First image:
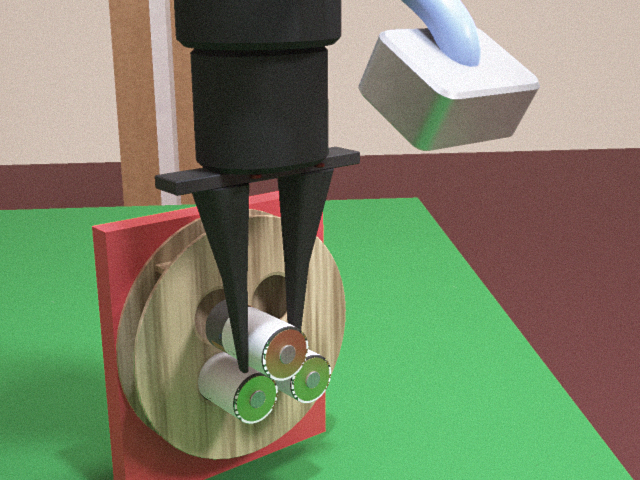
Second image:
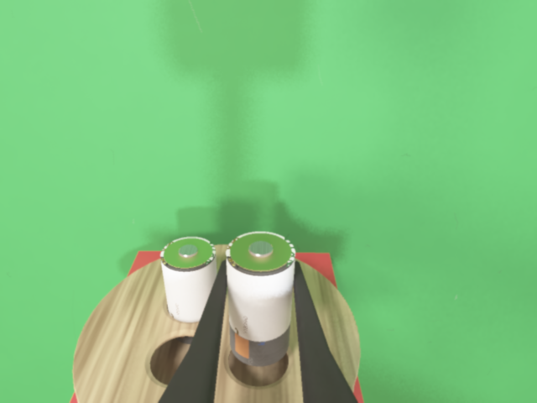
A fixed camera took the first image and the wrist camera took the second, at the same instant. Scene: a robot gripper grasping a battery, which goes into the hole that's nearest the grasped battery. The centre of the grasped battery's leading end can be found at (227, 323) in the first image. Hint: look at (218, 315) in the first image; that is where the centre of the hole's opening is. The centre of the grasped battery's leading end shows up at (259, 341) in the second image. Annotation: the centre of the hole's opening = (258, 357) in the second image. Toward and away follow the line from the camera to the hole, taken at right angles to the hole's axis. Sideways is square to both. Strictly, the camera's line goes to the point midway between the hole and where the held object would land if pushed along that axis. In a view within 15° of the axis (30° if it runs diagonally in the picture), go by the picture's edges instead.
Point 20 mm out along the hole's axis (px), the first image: (240, 326)
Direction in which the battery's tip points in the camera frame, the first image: [-0.62, -0.21, 0.75]
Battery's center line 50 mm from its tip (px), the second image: (260, 250)
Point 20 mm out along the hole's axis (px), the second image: (258, 325)
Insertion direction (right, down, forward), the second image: [-0.02, 0.86, 0.50]
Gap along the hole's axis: 8 mm
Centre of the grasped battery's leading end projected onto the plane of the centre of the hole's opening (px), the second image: (259, 353)
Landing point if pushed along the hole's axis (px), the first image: (218, 319)

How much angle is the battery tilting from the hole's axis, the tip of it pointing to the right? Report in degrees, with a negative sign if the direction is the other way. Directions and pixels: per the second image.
0

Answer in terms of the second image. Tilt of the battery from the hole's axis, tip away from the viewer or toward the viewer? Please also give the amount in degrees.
0°

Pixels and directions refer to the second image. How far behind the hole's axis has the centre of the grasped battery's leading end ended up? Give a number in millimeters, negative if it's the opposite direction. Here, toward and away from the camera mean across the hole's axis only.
2

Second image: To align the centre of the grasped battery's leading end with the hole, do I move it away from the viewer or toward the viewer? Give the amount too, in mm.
Toward, 2 mm
